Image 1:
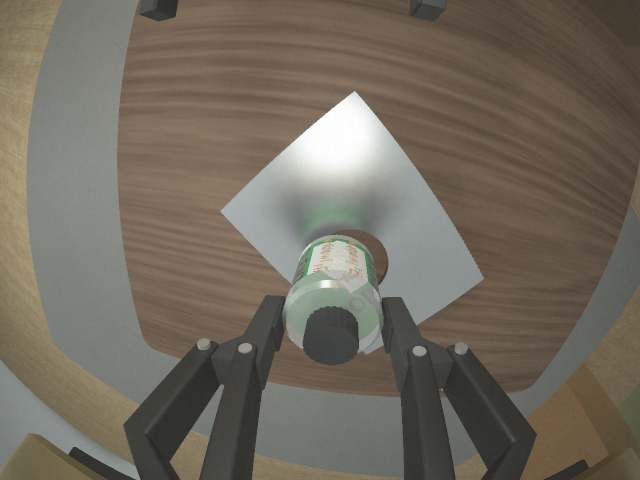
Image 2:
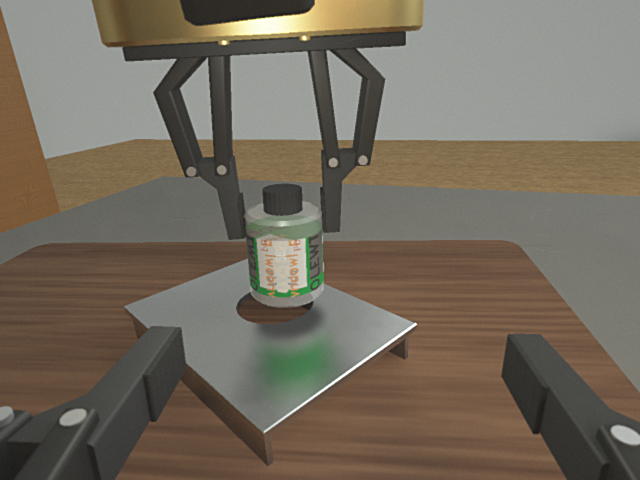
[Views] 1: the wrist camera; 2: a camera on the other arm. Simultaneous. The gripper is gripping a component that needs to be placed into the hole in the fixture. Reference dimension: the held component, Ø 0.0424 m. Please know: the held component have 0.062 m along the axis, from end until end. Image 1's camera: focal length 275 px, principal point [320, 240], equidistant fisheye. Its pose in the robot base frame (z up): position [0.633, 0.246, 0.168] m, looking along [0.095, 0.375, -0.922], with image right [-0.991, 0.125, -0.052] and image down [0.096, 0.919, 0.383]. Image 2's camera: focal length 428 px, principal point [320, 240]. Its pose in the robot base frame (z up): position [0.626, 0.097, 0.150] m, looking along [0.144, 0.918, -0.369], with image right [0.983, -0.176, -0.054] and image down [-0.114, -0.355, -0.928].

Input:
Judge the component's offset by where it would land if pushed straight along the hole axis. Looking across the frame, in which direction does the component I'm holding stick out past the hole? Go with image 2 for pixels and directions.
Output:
To the right.
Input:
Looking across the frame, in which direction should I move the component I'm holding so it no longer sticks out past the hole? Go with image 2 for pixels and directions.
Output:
To the left.
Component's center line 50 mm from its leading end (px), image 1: [332, 327]
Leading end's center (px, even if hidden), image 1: [336, 268]
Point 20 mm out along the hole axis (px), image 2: [271, 272]
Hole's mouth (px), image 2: [275, 302]
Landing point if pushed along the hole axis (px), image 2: [288, 304]
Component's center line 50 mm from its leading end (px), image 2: [283, 209]
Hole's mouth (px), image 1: [350, 265]
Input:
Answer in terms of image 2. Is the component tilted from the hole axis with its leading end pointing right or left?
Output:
Left
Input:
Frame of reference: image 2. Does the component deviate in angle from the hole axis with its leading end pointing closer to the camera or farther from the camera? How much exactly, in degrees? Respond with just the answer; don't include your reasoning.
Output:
0°
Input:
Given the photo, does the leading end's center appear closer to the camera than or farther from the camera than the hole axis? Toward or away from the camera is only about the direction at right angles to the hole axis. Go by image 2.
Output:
Closer
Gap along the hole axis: 9 mm
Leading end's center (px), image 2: [287, 290]
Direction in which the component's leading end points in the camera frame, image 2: [0.02, 0.93, 0.36]
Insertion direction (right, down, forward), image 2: [0.05, 0.93, 0.37]
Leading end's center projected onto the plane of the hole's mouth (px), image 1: [336, 261]
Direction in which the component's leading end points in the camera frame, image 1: [0.09, -0.39, 0.92]
